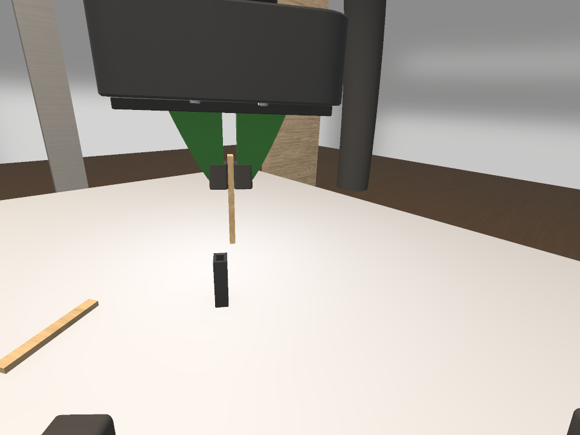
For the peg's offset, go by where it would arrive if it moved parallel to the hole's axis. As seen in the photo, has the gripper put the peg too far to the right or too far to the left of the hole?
It has put it too far to the right.
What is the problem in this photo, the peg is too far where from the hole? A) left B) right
B
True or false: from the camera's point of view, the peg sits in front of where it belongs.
False
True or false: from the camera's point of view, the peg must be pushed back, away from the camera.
False
